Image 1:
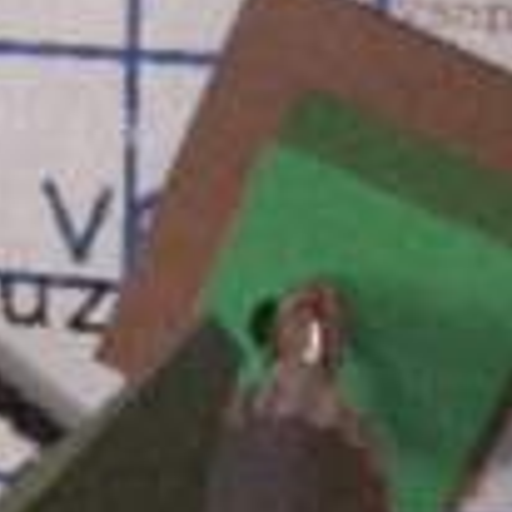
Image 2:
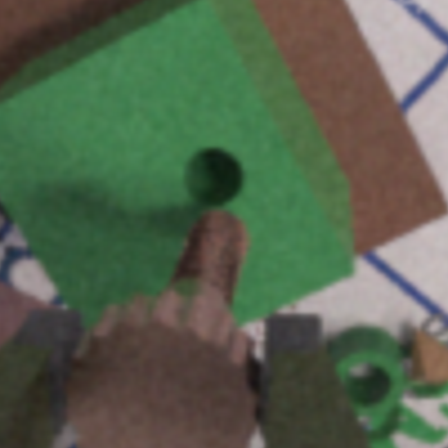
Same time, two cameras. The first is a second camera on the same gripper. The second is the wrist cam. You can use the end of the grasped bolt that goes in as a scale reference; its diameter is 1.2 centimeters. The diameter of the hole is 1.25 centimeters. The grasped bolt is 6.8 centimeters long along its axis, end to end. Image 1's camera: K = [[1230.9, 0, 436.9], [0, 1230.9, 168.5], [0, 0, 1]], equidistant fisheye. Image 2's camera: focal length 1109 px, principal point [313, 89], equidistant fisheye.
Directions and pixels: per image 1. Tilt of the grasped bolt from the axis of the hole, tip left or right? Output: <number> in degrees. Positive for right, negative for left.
-2
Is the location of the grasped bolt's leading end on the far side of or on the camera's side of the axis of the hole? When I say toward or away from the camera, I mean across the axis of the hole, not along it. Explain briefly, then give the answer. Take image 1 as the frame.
Image 1: tip at [311, 306], hole at [280, 328]
Image 2: tip at [220, 236], hole at [213, 177]
Let g be the gap along the axis, d the offset away from image 1's camera, and s the offset to the right in image 1
s ≈ 4.2 mm
In image 1 it looks -5.5 mm out along the axis: 0.39 g + 0.92 d - 0.02 s = -5.5
In image 2 it looks 11.1 mm out along the axis: 0.33 g - 0.6 d + 0.73 s = 11.1
Solving: g = 7.7 mm, d = -9.2 mm
Answer: Camera's side
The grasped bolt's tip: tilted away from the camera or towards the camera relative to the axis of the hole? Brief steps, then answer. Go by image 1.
If it were straight, the grasped bolt would be seen about 21° from end-on
It's seen about 23° from end-on
Its tail end leans 23 - 21 = 2° away from the camera, so its tip points towards the camera
Answer: Towards
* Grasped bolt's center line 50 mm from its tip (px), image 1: [288, 442]
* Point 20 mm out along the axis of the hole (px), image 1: [266, 370]
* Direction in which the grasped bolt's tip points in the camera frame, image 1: [-0.03, -0.28, 0.96]
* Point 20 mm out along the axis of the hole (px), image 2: [204, 211]
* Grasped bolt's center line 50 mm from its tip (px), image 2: [179, 352]
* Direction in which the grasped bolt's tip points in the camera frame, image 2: [0.05, -0.24, 0.97]
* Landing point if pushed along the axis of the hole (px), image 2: [223, 222]
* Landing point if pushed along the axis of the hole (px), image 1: [315, 291]
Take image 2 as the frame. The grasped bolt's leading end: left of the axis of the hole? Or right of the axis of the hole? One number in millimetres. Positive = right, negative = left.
4.1
